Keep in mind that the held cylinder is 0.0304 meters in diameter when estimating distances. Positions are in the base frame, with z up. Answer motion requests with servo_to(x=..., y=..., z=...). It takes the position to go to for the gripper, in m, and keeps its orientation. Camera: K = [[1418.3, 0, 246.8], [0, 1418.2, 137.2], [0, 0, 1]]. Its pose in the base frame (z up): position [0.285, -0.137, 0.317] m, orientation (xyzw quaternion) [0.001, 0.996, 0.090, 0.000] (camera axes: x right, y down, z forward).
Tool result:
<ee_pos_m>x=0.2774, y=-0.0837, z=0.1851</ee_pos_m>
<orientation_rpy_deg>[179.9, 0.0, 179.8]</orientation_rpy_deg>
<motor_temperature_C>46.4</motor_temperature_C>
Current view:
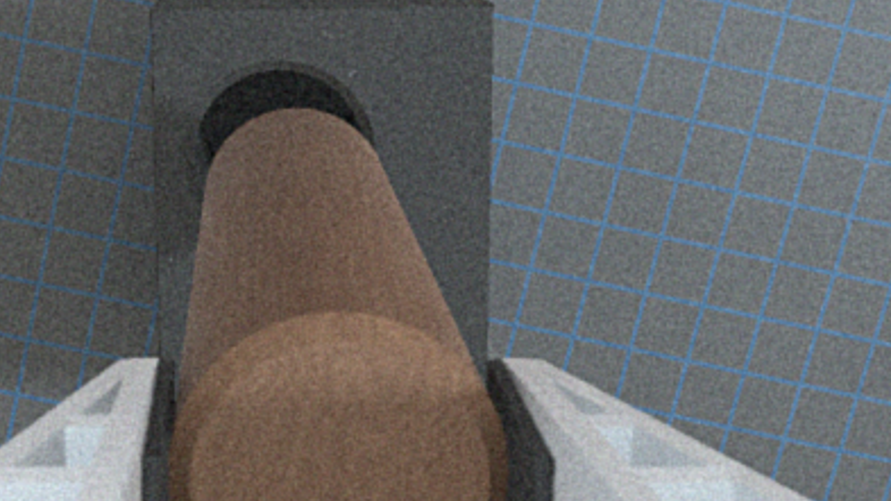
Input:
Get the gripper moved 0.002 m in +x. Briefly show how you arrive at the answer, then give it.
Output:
Now at x=0.2774, y=-0.0837, z=0.1851
Move by x=0.0020, y=0.0000, z=0.0000
x: 0.2774 + 0.0020 = 0.2794
y: -0.0837 + 0.0000 = -0.0837
z: 0.1851 + 0.0000 = 0.1851
Answer: servo_to(x=0.2794, y=-0.0837, z=0.1851)
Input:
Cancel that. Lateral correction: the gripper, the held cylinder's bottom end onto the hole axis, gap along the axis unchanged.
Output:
servo_to(x=0.2795, y=-0.0854, z=0.1851)
